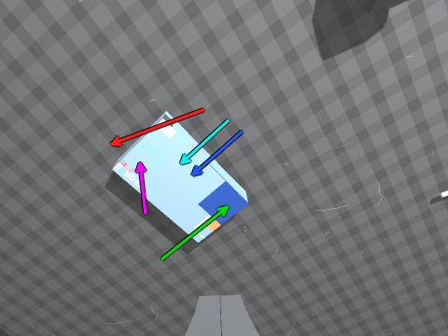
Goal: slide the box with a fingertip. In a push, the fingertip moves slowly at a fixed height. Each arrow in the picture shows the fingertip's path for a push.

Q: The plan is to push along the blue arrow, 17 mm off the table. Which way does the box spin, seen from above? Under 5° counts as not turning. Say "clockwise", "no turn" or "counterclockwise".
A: no turn
